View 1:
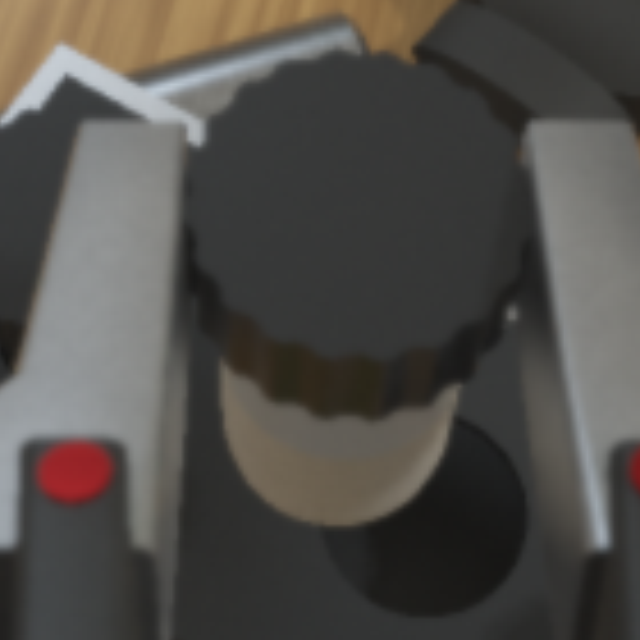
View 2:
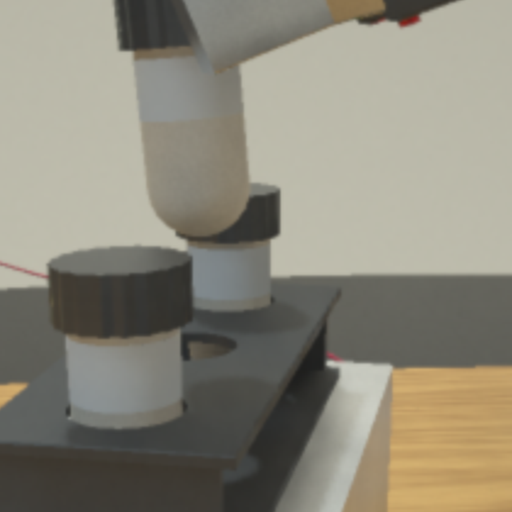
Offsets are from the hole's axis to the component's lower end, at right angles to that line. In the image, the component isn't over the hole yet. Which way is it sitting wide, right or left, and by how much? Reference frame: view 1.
Left, 10.6 mm
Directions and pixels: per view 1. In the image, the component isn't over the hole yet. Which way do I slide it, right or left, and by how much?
Right, 10.6 mm
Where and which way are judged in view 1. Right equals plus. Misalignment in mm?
-10.6 mm
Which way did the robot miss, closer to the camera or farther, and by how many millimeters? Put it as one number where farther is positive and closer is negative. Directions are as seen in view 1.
-3.3 mm
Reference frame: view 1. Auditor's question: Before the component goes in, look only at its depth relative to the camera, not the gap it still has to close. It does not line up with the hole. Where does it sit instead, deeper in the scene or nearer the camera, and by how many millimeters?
Nearer the camera, 3.3 mm
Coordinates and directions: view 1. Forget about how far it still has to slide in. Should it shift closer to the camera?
No
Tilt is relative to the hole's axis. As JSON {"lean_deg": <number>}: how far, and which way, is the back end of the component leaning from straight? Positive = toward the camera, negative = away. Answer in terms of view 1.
{"lean_deg": -4}
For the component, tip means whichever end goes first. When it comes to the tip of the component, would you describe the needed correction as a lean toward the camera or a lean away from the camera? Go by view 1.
Away
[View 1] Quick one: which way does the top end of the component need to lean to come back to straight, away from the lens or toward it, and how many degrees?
Toward the lens, 4°
